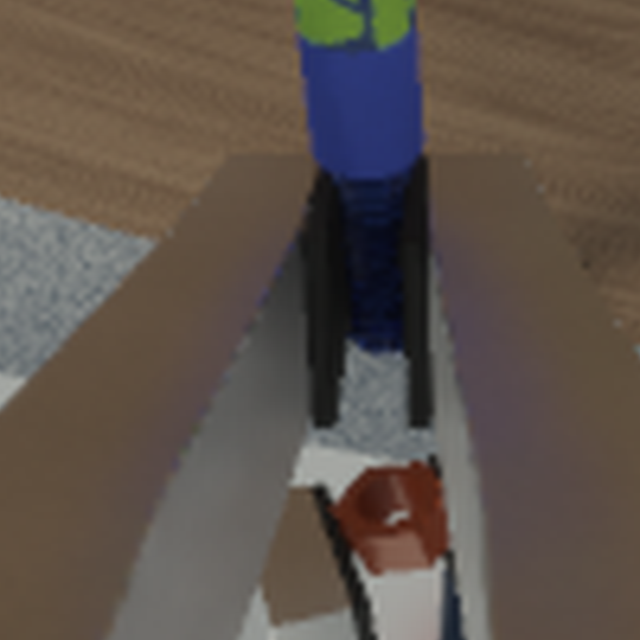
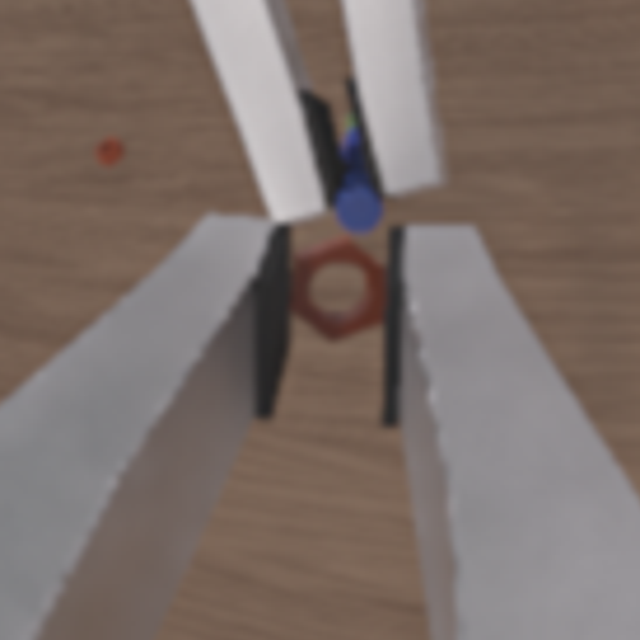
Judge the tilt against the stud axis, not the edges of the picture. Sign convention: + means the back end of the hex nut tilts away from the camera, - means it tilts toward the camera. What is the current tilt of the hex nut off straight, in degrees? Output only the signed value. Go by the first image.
-11
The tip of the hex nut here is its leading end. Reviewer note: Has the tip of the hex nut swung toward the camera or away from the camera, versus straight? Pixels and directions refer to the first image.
The tip has swung 11° away from the camera.
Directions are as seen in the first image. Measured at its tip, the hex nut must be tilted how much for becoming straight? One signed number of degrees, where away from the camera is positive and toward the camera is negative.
-11°
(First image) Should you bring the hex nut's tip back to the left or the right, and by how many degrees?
The right, 11°
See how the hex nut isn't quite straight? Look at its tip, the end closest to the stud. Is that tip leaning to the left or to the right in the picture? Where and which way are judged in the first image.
Left
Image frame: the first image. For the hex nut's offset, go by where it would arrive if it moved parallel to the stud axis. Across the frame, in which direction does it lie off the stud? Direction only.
left
